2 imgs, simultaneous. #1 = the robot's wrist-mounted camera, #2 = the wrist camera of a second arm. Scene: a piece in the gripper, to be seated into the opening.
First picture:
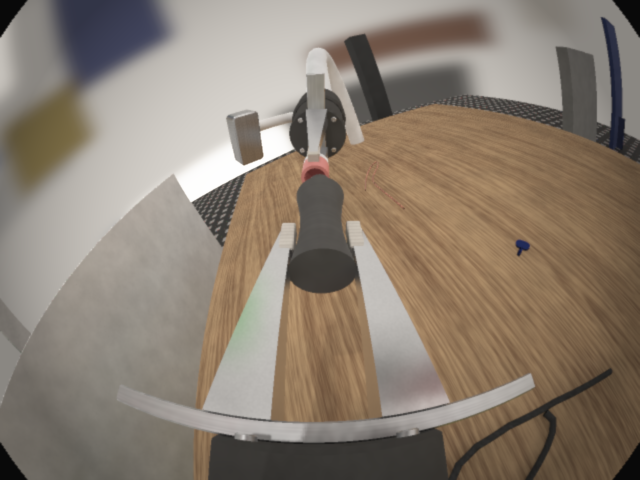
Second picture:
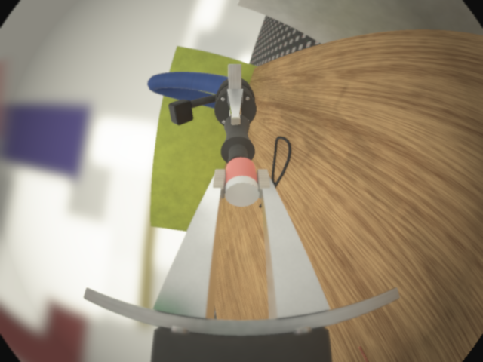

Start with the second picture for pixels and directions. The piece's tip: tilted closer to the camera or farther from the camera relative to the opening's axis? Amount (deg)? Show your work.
Tip at (238, 163)
50 mm back along its center line: (237, 135)
If it were straight, that would be at (237, 133)
The difference has a component of 1.6 px farther from the camera
At about 0.92 px/mm, that's 1.6 / 0.92 = 1.7 mm
Its back end leans asin(1.7 / 50) = 2° that way, so its tip points closer to the camera
So: closer, 2 deg
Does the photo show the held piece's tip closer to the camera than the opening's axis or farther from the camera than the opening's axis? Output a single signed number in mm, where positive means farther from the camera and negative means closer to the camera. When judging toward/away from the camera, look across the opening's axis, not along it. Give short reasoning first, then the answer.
The second picture: tip at (238, 163), opening at (240, 169)
The first picture: tip at (319, 183), opening at (315, 178)
Let g be the gap along the axis, d the offset away from the second picture's camera, and s the offset to the right in the second picture
s ≈ -1.4 mm
In the second picture it looks 4.2 mm out along the axis: 0.61 g - 0.79 d - 0.01 s = 4.2
In the first picture it looks 3.3 mm across the axis (right is positive): 1.0 d + 0.08 s = 3.3
Solving: g = 11.3 mm, d = 3.4 mm
So: 3.4
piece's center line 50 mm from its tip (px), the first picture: (321, 234)
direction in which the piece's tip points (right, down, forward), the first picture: [-0.02, -0.67, 0.74]
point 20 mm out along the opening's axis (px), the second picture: (239, 153)
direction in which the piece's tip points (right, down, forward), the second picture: [0.04, 0.63, -0.77]
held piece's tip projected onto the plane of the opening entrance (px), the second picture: (238, 173)
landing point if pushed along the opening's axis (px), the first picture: (320, 176)
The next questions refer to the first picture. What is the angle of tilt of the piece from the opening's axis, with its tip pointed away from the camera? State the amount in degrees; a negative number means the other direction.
0
